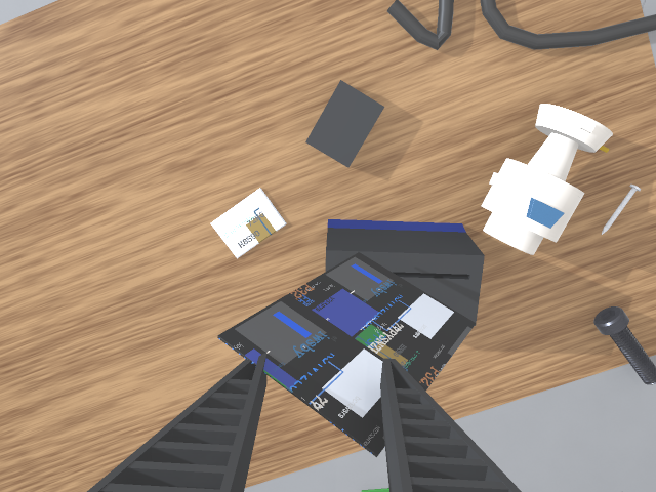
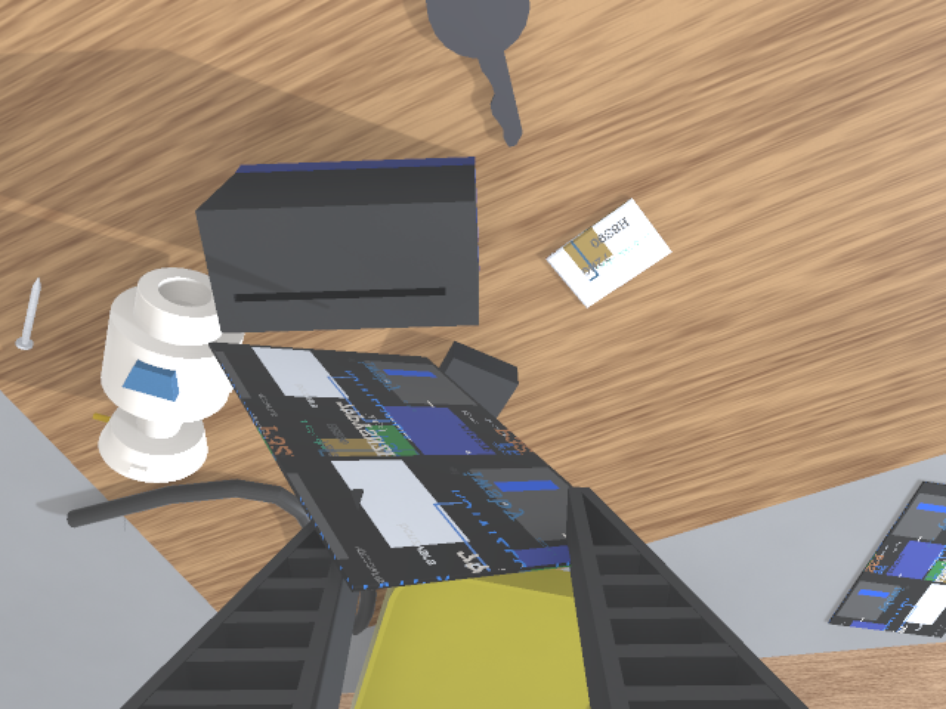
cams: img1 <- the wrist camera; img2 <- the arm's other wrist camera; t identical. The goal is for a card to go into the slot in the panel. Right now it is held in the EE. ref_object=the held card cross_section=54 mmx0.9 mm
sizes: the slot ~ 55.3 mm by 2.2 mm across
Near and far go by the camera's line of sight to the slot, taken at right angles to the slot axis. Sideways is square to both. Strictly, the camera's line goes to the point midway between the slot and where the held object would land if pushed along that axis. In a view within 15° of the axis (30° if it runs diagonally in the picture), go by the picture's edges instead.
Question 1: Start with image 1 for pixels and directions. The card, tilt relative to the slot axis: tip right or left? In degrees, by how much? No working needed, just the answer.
right, 27°
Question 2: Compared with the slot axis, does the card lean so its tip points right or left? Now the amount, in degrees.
right, 27°
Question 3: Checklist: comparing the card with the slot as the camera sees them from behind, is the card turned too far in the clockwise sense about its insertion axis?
Yes
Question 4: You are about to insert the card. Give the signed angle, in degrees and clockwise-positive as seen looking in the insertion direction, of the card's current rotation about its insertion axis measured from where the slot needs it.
+20°
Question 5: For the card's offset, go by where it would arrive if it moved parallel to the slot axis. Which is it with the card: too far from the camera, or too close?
Too close to the camera, 4 mm.
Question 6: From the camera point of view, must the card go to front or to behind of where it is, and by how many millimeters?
To behind, 4 mm
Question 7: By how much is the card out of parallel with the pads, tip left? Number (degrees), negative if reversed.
-29
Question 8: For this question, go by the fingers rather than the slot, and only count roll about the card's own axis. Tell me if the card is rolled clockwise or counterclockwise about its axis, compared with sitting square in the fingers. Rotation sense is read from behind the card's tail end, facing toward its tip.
clockwise
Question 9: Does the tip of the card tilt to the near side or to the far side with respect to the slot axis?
far side
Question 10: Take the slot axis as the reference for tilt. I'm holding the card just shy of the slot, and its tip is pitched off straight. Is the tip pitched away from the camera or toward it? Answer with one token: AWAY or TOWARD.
AWAY
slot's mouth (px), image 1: [406, 274]
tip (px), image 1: [414, 286]
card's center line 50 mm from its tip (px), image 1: [355, 338]
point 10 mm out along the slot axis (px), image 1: [409, 283]
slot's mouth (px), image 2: [339, 294]
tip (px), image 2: [325, 351]
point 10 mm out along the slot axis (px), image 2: [333, 310]
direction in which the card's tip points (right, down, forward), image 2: [-0.49, -0.39, 0.78]
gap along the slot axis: 24 mm
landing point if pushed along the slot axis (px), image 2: [341, 309]
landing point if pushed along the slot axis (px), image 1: [407, 266]
